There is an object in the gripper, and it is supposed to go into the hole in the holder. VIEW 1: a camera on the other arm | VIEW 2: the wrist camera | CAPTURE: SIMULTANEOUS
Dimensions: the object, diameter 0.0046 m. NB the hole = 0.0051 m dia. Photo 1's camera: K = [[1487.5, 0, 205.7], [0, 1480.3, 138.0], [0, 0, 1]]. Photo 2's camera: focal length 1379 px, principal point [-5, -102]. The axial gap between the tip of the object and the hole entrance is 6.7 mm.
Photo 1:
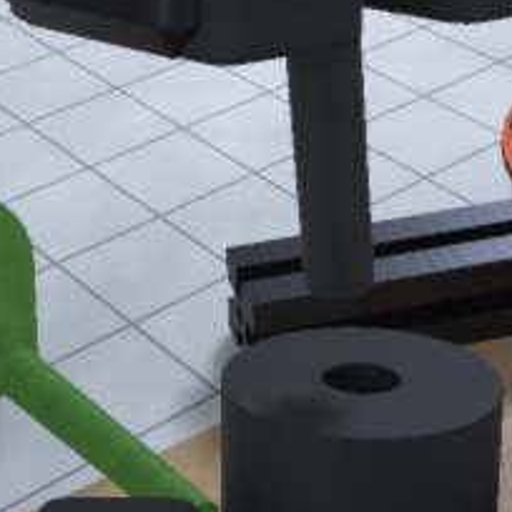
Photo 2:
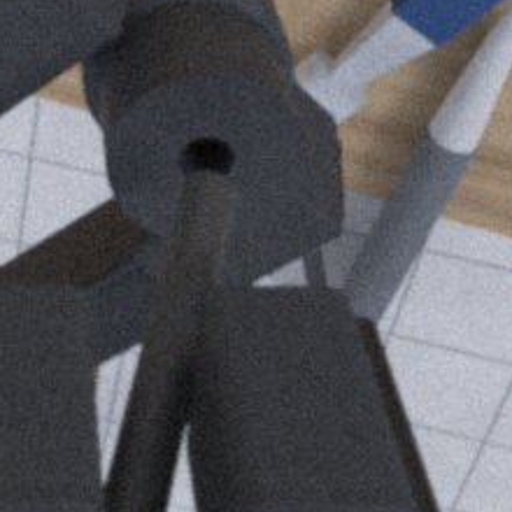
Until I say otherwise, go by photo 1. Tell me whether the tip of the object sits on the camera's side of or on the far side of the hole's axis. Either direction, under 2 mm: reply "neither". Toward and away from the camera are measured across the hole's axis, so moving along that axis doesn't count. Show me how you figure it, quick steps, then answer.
Photo 1: tip at [339, 278], hole at [361, 377]
Photo 2: tip at [209, 190], hole at [206, 161]
Let g be the gap along the axis, d the offset away from photo 1's camera, and s the offset to the right in photo 1
s ≈ -1.6 mm
In photo 1 it looks 6.4 mm out along the axis: 0.92 g + 0.39 d = 6.4
In photo 2 it looks -0.3 mm across the axis (right is positive): 0.9 d + 0.44 s = -0.3
Solving: g = 6.8 mm, d = 0.4 mm
=> neither
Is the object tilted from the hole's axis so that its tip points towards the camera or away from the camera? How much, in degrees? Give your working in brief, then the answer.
If it were straight, the object would be seen about 71° from end-on
It's seen about 54° from end-on
Its back end leans 71 - 54 = 17° towards the camera, so its tip points away from the camera
=> 17° away
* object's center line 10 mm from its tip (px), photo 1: [330, 149]
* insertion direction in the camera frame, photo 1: [0.00, 0.97, 0.24]
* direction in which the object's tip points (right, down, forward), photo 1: [0.10, 0.86, 0.51]
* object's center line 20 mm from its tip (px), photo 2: [166, 370]
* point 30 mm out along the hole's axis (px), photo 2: [258, 400]
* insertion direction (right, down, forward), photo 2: [0.01, -0.40, 0.92]
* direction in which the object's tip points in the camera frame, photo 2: [0.29, -0.50, 0.81]
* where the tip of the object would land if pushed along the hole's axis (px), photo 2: [200, 147]
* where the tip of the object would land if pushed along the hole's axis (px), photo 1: [337, 374]
